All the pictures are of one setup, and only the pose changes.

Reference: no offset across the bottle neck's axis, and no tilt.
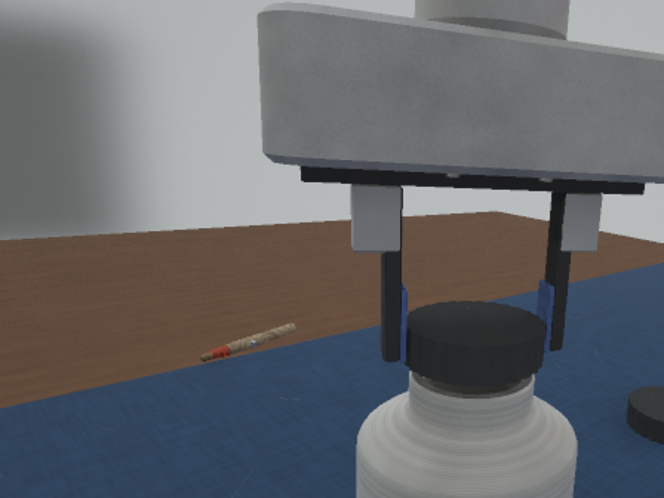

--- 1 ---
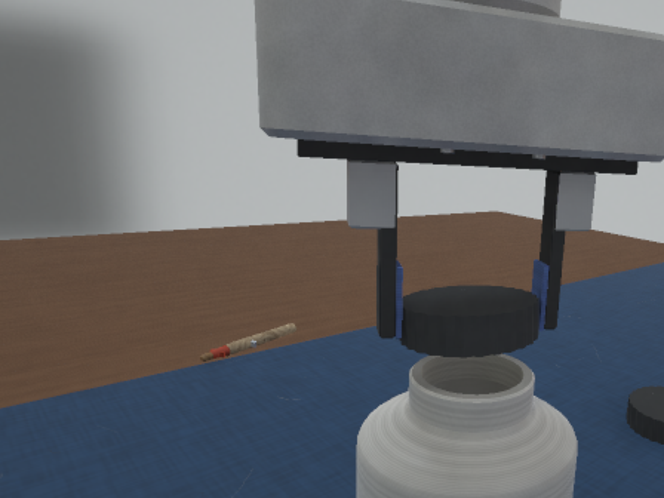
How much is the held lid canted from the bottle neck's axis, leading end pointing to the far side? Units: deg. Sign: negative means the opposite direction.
-3
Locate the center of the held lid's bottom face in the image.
(469, 335)
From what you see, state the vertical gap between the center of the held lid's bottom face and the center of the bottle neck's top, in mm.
14.4 mm

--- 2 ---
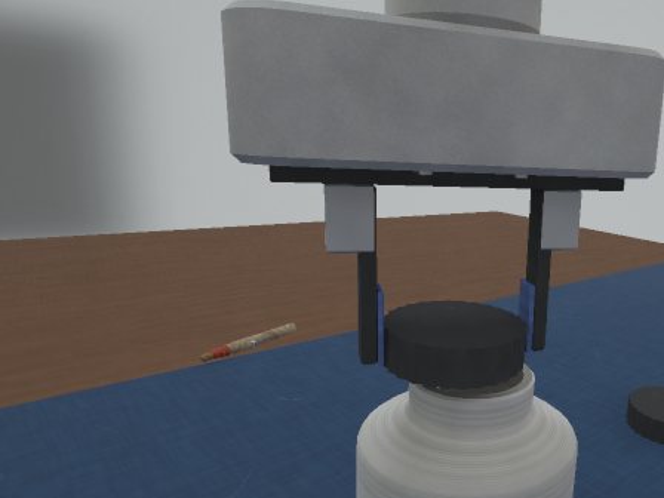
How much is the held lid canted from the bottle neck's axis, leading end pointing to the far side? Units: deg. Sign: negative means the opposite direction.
1
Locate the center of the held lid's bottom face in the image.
(453, 358)
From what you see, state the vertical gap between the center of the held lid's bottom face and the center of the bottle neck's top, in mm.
6.9 mm

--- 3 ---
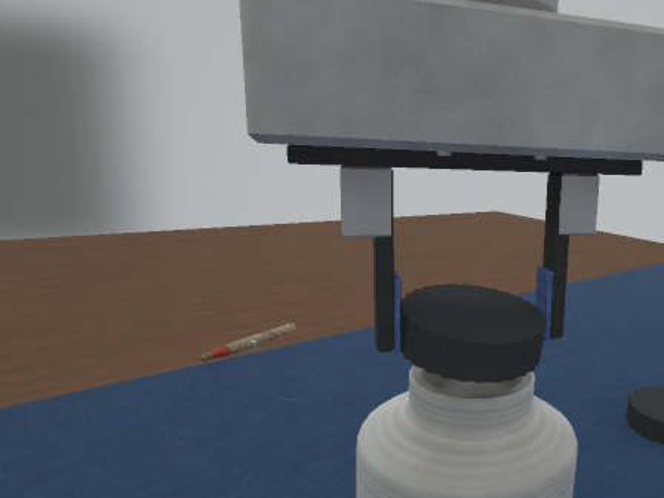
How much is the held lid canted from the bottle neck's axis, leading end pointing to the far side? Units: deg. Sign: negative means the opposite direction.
5
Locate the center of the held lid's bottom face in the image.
(469, 346)
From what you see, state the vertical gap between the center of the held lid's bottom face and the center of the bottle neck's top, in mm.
13.4 mm
